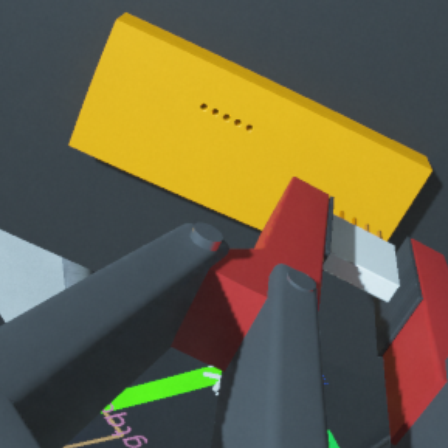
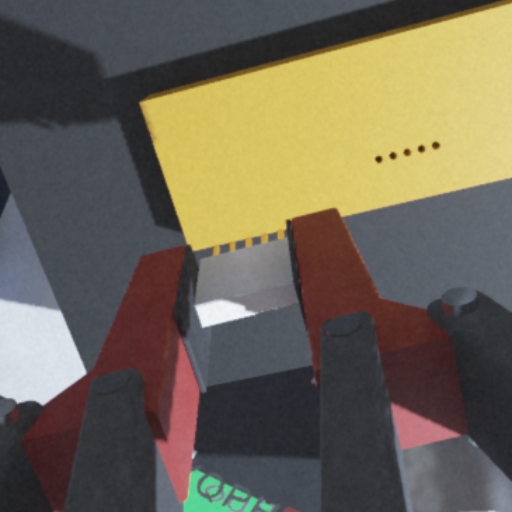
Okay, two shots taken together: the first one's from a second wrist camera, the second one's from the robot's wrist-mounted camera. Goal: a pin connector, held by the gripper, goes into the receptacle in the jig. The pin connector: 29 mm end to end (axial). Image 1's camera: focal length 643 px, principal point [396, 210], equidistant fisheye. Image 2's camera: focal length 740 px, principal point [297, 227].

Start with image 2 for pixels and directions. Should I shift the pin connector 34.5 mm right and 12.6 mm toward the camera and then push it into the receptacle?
Not yet. Tilt the pin connector's back end 7° left, pivoting on its tip. Then make that move, and push it straight in.
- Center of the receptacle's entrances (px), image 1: [226, 117]
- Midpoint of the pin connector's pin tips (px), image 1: [354, 219]
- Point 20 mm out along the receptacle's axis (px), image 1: [218, 145]
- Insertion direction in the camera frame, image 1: [-0.14, -0.47, 0.87]
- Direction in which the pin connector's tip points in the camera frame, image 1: [-0.06, -0.38, 0.92]
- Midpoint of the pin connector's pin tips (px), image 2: [248, 239]
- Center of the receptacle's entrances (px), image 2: [406, 152]
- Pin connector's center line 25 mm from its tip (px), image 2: [248, 294]
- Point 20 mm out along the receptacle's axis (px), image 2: [413, 176]
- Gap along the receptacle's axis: 31.3 mm
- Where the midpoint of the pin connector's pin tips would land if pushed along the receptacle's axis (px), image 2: [264, 193]
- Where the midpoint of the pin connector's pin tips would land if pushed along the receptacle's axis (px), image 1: [345, 167]
